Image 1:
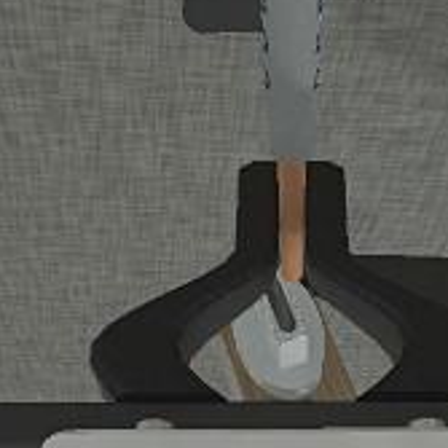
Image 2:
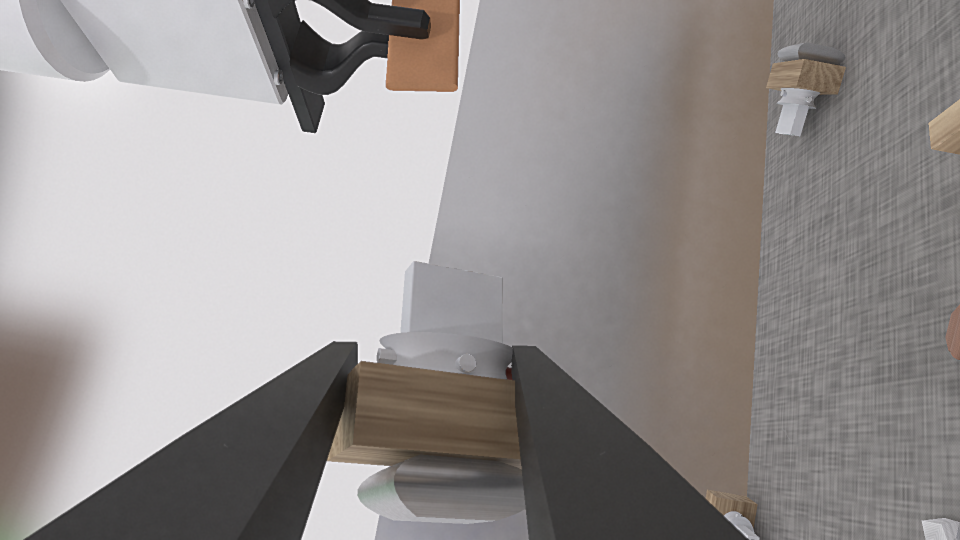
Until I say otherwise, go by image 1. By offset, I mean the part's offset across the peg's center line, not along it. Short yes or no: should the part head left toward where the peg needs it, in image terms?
No
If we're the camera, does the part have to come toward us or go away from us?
toward us
